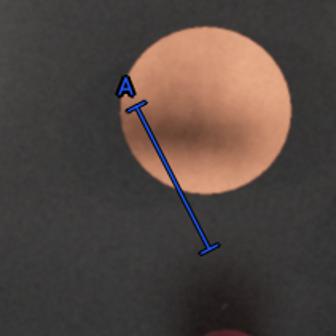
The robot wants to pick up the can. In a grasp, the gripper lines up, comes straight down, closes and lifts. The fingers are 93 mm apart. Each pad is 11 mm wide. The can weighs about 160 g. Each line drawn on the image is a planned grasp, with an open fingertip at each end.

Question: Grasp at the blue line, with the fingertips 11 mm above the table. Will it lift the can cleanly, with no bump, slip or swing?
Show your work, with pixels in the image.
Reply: Open fingertips: (136, 106) and (209, 249)
Way in: a finger hits the can at (140, 106).
Answer: No.
